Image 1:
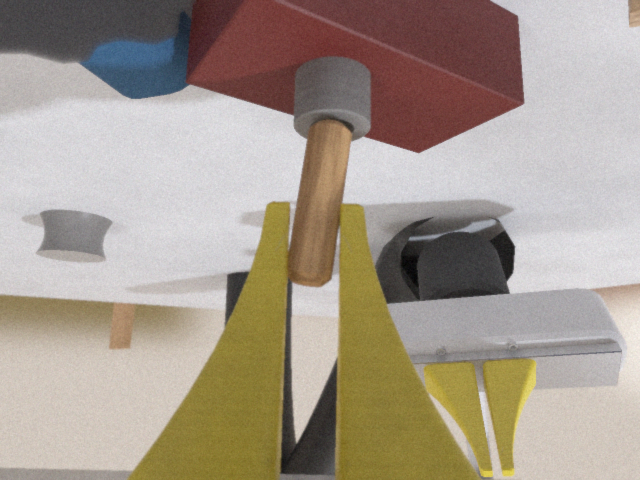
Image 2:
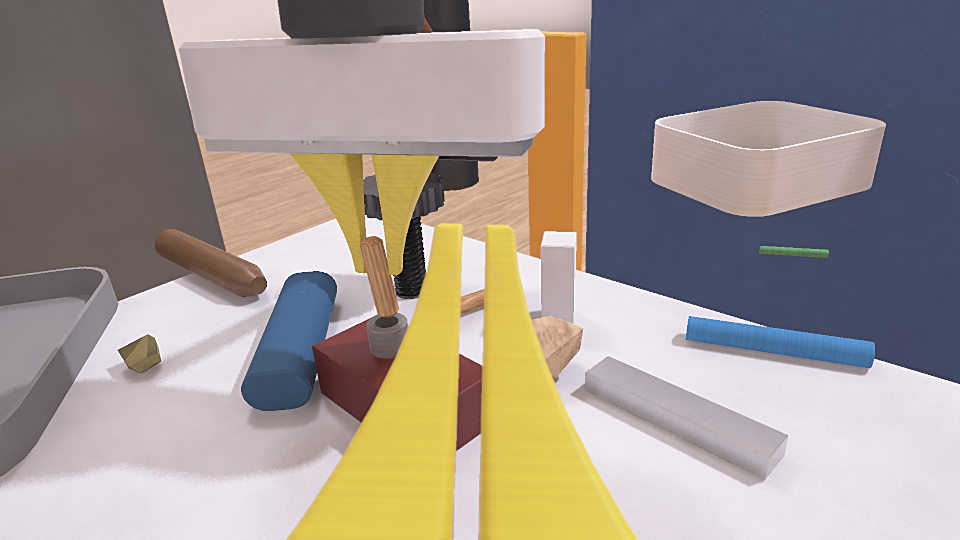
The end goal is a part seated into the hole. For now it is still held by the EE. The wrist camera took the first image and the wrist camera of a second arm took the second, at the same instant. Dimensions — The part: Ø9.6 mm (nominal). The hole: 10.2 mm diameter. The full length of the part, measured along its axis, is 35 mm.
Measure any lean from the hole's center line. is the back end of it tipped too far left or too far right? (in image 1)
left
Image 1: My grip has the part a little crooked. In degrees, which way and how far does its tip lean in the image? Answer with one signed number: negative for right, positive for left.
-7°
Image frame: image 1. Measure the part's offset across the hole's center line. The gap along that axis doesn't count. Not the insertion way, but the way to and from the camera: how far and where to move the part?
3.9 mm farther from the camera
